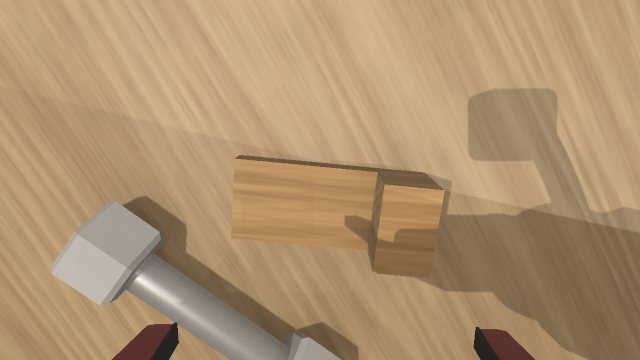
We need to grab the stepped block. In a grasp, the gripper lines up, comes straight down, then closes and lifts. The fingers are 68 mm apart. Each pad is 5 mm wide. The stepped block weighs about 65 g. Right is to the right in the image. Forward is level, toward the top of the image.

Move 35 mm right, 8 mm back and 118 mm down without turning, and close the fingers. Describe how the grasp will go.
It's held firmly, and lifts cleanly.

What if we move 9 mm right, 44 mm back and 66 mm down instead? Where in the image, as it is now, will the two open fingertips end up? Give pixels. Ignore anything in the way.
(264, 332) and (429, 335)

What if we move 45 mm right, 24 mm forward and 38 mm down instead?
(362, 191) and (585, 193)
